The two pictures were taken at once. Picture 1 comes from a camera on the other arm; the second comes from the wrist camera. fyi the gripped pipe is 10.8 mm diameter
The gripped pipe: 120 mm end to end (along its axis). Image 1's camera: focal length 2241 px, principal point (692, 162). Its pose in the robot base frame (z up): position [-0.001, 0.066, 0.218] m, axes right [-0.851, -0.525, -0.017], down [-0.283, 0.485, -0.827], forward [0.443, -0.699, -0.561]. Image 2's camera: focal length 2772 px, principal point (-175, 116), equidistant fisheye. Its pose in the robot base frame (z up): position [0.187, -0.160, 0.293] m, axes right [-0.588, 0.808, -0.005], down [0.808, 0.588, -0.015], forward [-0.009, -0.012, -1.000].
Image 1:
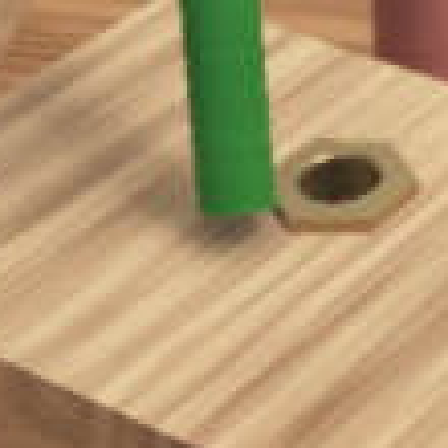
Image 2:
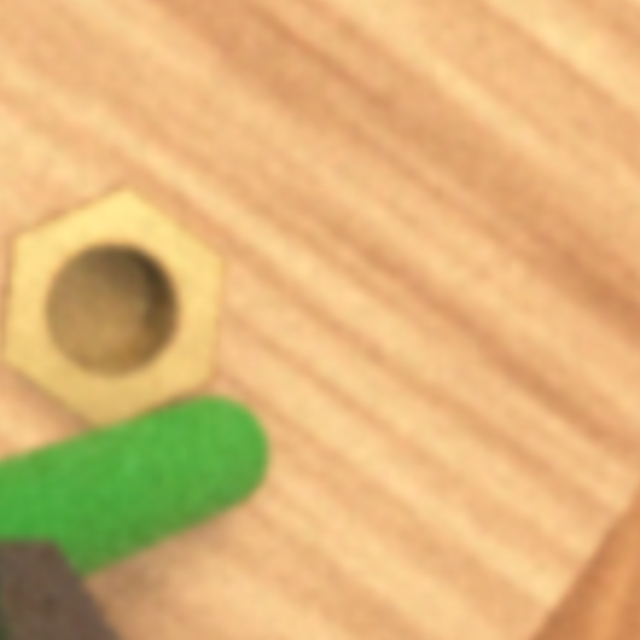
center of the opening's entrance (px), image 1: (338, 176)
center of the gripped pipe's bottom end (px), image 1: (237, 206)
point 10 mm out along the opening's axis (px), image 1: (331, 118)
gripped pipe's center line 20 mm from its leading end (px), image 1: (225, 65)
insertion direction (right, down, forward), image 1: [0.02, 0.83, 0.56]
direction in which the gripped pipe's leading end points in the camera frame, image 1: [0.04, 0.98, 0.20]
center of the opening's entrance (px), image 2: (113, 309)
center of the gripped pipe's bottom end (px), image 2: (215, 453)
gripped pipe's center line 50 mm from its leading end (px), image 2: (44, 518)
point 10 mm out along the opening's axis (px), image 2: (124, 315)
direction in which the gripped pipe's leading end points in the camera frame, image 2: [0.39, 0.02, 0.92]
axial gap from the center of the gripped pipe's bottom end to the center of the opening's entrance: 2 mm
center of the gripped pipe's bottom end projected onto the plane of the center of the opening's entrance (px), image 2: (211, 451)
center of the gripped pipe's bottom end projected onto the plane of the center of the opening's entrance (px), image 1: (239, 219)

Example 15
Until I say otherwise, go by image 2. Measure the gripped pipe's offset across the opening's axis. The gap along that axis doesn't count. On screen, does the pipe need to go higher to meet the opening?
Yes

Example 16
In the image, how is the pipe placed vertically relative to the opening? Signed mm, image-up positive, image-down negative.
-13 mm

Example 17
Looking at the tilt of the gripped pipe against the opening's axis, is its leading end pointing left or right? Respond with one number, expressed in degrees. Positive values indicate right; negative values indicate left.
23

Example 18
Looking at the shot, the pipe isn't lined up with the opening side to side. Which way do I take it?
Left

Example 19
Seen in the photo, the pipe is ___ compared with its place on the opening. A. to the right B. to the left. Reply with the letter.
A

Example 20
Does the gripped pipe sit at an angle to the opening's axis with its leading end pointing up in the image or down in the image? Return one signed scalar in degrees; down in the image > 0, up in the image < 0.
0
